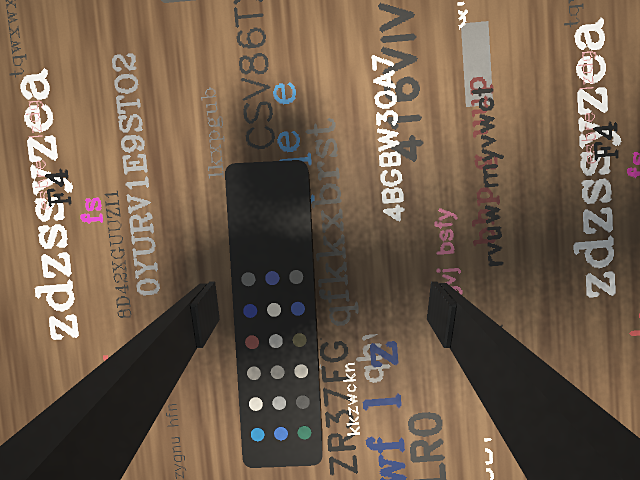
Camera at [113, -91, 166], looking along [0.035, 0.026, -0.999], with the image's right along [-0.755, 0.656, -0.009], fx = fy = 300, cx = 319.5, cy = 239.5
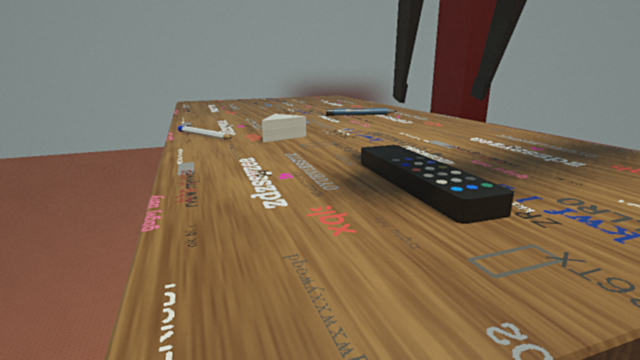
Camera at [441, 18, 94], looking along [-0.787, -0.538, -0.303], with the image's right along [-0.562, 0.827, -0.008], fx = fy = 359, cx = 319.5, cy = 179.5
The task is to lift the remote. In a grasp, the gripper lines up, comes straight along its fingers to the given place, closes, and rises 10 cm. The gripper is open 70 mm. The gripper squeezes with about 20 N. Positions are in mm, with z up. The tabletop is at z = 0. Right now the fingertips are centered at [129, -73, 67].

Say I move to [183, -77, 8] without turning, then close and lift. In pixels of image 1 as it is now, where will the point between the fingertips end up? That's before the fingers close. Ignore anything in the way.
[241, 332]

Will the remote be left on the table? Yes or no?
Yes
